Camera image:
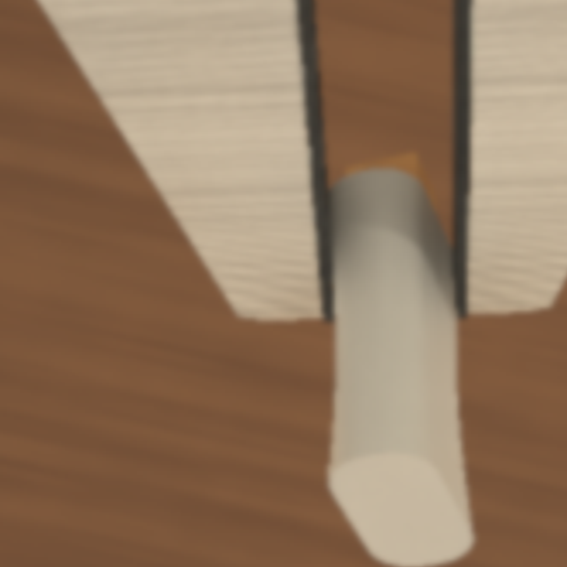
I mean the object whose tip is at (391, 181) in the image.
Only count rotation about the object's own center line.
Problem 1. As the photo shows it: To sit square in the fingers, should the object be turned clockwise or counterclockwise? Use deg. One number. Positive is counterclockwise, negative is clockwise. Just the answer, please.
-16

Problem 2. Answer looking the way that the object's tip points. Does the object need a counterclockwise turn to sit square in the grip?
no

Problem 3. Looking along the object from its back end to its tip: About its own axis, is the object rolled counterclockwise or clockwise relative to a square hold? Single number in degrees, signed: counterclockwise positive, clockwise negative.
16
